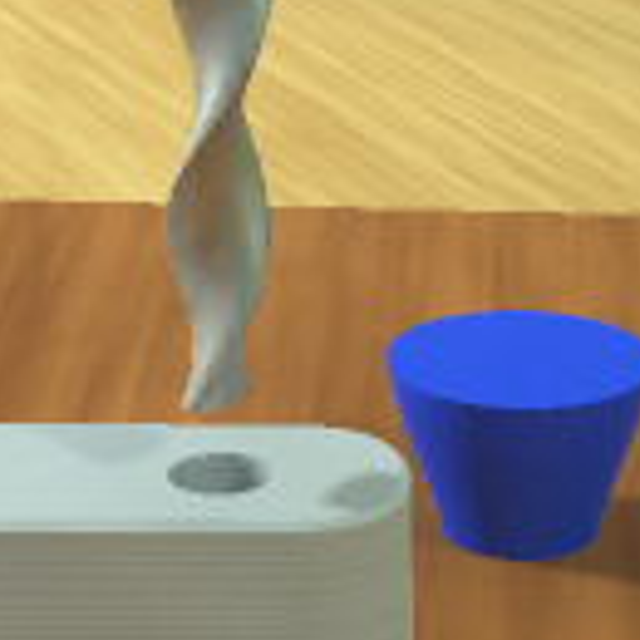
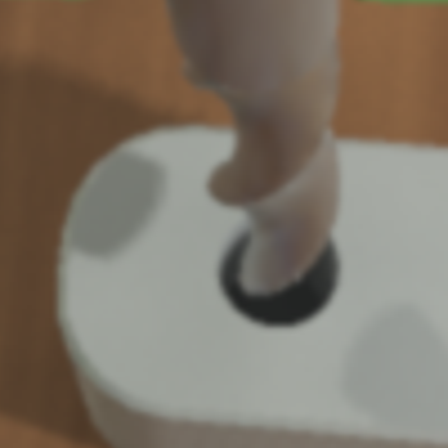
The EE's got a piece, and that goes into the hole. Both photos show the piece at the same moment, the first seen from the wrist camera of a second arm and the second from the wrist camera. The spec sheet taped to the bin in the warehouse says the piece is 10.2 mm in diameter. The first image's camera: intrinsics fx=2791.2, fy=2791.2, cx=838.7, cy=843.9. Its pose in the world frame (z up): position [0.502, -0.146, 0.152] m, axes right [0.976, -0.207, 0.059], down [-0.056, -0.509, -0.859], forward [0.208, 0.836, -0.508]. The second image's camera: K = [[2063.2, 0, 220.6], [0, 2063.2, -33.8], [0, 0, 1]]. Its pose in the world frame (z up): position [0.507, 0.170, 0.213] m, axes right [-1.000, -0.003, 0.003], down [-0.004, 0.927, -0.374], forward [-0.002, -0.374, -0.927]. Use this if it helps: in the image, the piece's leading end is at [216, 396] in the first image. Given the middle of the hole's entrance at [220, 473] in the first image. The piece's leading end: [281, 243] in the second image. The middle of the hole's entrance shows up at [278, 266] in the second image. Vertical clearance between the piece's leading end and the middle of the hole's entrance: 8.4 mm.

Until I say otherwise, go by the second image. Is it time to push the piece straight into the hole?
Not yet. Swing the piece's back end 4° right, pivoting on its leading end. Then push it straight in.
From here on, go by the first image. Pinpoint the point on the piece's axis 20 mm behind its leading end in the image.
[217, 205]
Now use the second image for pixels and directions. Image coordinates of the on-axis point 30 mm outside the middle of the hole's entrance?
[290, 170]
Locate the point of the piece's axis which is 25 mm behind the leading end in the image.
[270, 151]
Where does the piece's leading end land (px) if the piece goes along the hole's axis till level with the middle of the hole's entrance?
[278, 267]
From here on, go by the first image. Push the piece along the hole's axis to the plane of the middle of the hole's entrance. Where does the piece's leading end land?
[220, 473]
